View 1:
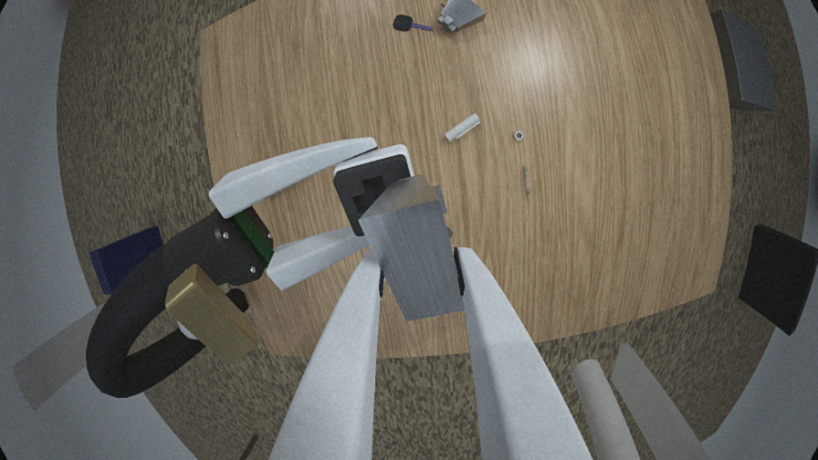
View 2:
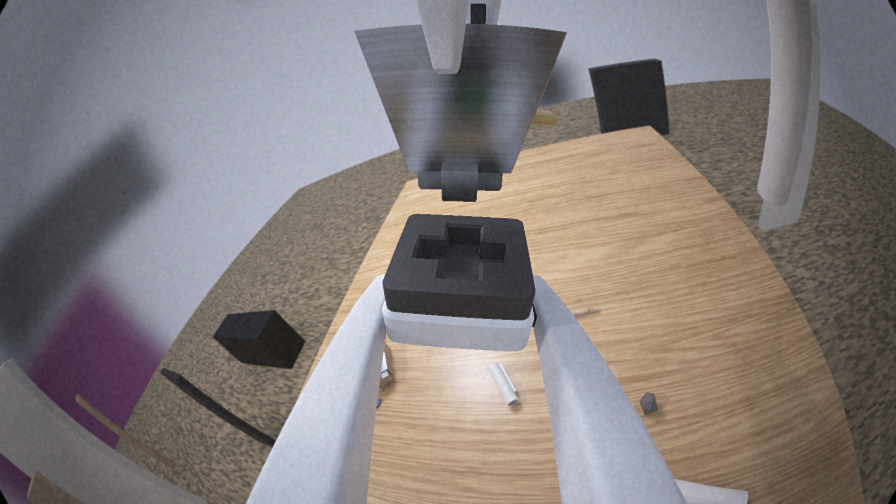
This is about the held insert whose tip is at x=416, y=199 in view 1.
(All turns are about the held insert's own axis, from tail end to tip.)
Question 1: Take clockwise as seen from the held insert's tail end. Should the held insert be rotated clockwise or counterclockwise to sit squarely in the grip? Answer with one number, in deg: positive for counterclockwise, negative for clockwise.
-15
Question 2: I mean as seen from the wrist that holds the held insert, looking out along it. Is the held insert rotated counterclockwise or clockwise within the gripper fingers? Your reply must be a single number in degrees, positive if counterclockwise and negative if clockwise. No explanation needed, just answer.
15
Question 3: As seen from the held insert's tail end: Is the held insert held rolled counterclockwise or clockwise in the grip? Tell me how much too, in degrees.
counterclockwise, 15 degrees
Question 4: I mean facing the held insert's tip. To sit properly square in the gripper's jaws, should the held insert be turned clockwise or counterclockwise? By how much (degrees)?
counterclockwise, 15 degrees
